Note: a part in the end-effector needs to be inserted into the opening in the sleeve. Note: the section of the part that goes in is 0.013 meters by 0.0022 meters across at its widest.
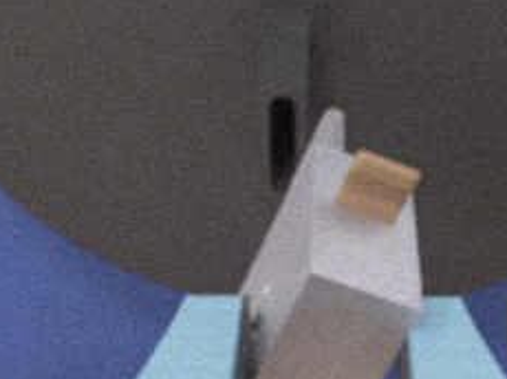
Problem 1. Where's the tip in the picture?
x=316, y=151
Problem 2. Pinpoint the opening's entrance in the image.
x=283, y=145
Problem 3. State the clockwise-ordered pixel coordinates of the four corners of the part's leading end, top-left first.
x=328, y=107, x=344, y=113, x=305, y=192, x=289, y=186
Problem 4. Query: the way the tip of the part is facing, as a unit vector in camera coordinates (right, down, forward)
[0.00, -0.62, 0.78]
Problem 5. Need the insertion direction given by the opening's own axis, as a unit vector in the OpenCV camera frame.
[0.00, -0.62, 0.78]
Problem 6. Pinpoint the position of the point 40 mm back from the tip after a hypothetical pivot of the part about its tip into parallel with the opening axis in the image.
x=312, y=360
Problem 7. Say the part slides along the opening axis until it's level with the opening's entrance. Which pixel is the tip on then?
x=316, y=119
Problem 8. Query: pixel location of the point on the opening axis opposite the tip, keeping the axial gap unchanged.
x=281, y=177
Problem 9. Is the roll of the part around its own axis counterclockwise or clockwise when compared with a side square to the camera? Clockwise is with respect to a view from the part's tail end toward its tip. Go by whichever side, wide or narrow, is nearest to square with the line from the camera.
clockwise
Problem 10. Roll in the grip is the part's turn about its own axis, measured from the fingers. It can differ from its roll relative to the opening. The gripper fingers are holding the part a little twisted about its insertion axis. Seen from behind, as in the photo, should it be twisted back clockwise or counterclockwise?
Counterclockwise
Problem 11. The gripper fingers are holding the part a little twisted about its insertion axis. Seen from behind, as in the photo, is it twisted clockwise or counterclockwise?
Clockwise
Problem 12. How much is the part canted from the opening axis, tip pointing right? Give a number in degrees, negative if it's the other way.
0
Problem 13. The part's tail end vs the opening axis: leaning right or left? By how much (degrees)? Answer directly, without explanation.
0°
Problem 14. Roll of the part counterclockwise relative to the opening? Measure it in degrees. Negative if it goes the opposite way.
-23
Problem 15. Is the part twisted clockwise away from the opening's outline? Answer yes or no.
Yes
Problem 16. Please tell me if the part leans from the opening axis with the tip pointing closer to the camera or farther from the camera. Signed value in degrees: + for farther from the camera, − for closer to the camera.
0
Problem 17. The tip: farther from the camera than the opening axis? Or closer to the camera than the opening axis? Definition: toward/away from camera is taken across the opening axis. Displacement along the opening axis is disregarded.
closer
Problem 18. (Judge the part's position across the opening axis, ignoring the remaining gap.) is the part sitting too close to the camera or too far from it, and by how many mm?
too close to the camera, 4 mm
